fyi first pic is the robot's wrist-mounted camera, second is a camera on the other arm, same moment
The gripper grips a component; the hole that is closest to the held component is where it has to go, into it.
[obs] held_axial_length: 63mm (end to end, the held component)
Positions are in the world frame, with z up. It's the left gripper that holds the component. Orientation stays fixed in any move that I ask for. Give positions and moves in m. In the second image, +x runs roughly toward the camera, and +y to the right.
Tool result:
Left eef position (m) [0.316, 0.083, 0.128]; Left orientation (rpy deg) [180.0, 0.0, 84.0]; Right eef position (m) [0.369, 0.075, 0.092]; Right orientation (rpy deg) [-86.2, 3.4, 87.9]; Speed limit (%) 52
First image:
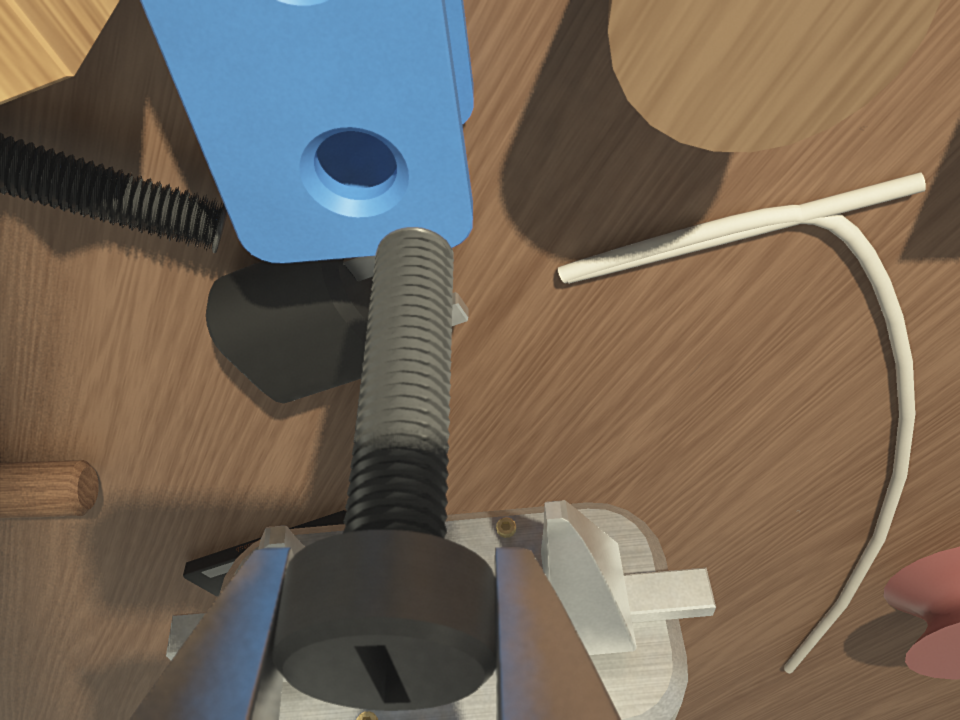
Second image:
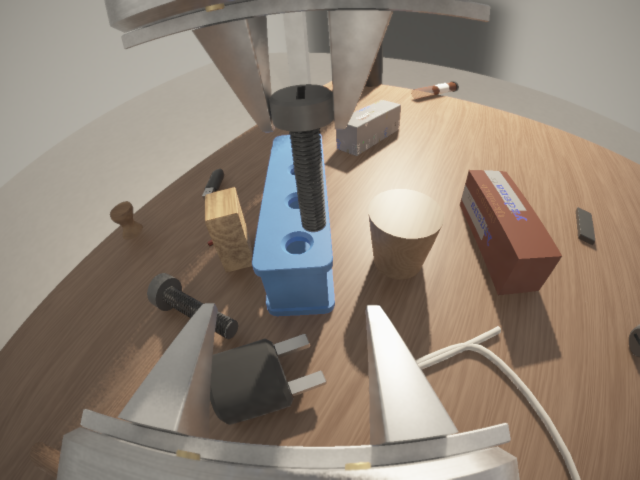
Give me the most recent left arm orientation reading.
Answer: [180.0, 0.0, 84.0]

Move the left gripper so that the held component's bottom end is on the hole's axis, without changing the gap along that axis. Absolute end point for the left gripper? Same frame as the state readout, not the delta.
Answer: [0.312, 0.073, 0.128]
